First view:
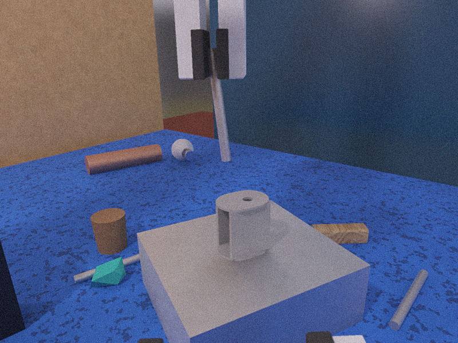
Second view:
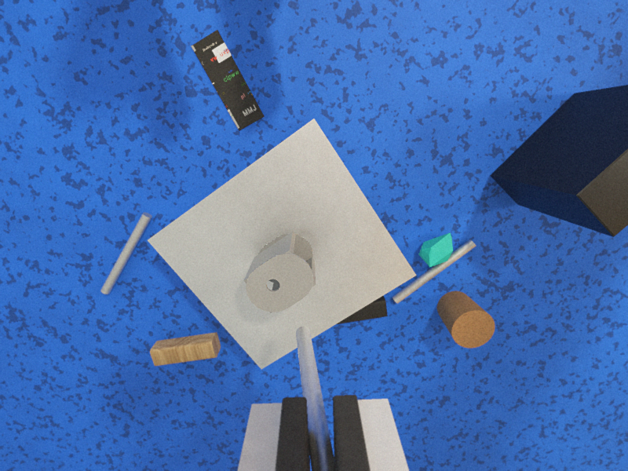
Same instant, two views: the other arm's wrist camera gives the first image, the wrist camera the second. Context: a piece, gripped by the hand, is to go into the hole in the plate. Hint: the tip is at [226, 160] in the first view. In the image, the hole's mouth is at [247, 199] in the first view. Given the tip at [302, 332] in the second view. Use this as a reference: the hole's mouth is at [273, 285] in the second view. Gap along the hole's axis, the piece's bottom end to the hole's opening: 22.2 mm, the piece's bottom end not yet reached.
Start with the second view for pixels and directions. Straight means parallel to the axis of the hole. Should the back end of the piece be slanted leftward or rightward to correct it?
It should be slanted leftward.
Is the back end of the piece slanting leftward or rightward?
It slants rightward.
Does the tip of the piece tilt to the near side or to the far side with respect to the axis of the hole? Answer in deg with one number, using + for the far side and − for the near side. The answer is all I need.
2
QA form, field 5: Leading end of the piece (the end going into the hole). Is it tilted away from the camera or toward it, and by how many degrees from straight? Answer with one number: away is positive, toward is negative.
2°
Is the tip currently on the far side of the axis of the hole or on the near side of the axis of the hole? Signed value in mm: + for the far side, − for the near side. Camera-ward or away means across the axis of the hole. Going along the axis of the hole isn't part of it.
10
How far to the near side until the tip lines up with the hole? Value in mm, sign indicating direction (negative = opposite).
10
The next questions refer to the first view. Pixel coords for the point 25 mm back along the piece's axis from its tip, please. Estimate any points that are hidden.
[221, 123]
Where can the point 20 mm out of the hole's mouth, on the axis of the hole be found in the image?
[247, 170]
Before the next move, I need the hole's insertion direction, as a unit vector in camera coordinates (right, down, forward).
[0.02, 0.94, 0.34]
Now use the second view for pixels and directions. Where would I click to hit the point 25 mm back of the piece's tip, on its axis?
[308, 369]
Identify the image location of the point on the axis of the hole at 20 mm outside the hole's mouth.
[268, 305]
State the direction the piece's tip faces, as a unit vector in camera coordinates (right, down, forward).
[-0.12, -0.27, 0.95]
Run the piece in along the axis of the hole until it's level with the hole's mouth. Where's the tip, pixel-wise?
[303, 307]
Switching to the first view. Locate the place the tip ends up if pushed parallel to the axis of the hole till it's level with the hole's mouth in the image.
[227, 190]
